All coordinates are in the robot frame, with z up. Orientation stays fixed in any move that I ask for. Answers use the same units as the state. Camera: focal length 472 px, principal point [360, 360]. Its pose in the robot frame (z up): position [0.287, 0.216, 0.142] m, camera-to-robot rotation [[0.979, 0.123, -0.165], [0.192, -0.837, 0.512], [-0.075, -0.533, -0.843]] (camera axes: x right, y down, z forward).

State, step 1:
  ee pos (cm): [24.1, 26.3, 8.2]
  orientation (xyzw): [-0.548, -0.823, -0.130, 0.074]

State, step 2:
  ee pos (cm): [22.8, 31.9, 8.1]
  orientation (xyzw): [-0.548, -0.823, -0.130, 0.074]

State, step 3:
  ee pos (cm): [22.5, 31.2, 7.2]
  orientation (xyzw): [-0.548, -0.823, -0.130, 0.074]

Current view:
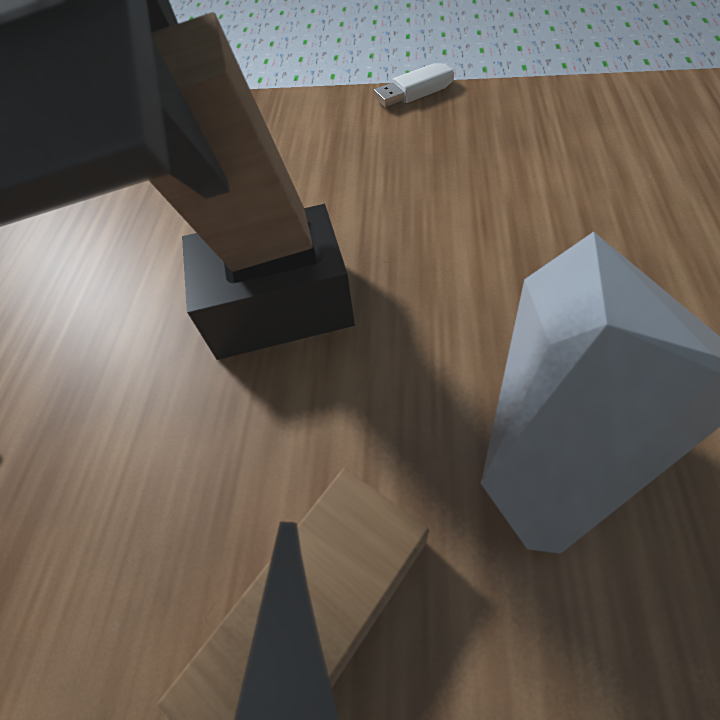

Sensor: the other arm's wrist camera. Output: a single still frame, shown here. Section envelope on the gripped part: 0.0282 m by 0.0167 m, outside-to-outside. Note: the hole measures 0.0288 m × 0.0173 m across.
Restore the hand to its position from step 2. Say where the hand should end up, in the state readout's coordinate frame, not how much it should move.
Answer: [22.8, 31.9, 8.1]

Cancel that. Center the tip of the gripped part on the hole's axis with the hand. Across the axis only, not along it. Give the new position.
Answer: [22.5, 31.2, 7.2]

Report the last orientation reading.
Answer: [-0.548, -0.823, -0.130, 0.074]
